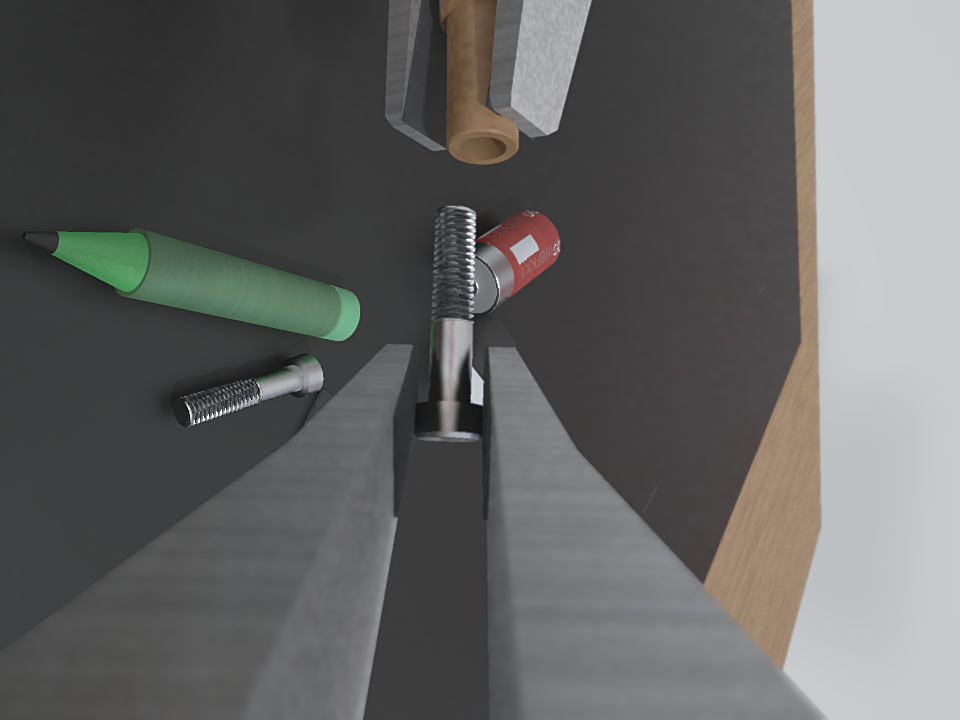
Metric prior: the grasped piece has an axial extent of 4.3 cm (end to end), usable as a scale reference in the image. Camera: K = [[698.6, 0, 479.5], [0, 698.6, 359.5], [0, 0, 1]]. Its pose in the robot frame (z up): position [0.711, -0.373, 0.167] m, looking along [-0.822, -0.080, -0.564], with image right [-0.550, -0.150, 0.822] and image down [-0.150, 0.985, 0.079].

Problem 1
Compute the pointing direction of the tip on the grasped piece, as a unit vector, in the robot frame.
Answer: [-0.03, -0.99, -0.17]

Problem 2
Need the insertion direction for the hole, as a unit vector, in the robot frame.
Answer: [0.00, -0.98, -0.18]

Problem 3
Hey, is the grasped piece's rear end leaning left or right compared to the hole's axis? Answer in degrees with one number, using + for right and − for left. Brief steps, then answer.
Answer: Tip at (455, 213)
30 mm back along its center line: (450, 367)
If it were straight, that would be at (455, 368)
The difference has a component of 4.7 px left
At about 5.49 px/mm, that's 4.7 / 5.49 = 0.9 mm
Its rear end leans asin(0.9 / 30) = 2° that way, so its tip points right
Final answer: -2

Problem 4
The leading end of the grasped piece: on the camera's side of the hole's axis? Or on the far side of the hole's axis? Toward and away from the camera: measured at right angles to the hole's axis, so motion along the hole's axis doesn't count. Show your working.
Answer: Tip at (455, 213), hole at (482, 148)
Gap along the axis ≈ 12.0 mm
Pushed straight in, it lands at (456, 154)
Its miss has a component of 5.6 px away from the camera
Scale that way ≈ 2.48 px/mm
Offset = 5.6 / 2.48 = 2.3 mm
Final answer: far side

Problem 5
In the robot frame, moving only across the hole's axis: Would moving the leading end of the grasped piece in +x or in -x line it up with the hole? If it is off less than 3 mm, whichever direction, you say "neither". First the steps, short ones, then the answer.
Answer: Move right ≈ 5.1 mm, along [-0.56, -0.15, 0.81]
Move away from the camera ≈ -2.3 mm, along [-0.83, 0.10, -0.55]
x: 5.1 × -0.56 + -2.3 × -0.83 = -0.9 mm
Final answer: neither
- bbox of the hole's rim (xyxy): [458, 136, 506, 160]
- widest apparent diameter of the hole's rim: 48 px
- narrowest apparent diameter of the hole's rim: 23 px
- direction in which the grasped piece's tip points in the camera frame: [0.02, -0.98, 0.19]
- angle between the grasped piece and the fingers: 61°
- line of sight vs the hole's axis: 63°
